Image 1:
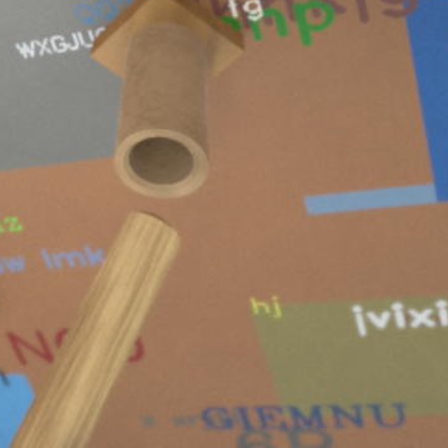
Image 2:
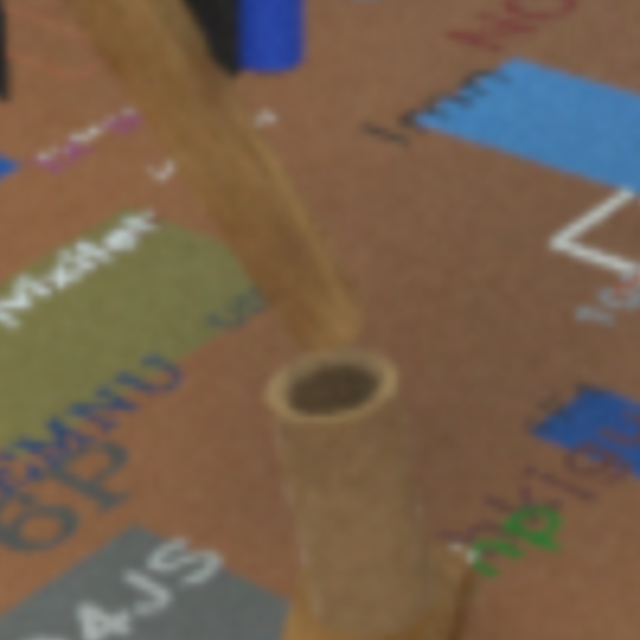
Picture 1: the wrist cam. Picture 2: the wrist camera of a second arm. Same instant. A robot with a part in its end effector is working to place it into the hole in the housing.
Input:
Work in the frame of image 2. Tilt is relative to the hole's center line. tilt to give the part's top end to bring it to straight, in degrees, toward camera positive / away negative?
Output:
-24°
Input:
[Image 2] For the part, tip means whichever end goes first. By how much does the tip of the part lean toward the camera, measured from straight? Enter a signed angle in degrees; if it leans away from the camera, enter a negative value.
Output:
-24°
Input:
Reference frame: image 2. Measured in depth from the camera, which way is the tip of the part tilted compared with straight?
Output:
Away from the camera
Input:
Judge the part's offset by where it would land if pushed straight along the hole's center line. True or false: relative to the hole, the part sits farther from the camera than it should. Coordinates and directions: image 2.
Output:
False
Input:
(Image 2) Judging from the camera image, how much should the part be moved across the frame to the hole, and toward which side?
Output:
0.9 mm toward the left
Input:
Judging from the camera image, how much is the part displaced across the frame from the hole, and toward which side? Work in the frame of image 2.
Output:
0.9 mm toward the right
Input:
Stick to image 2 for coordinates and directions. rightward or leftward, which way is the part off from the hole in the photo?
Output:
rightward
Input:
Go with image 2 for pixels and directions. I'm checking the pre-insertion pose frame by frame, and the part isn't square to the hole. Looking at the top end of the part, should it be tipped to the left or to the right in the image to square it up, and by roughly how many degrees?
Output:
To the right, about 13°
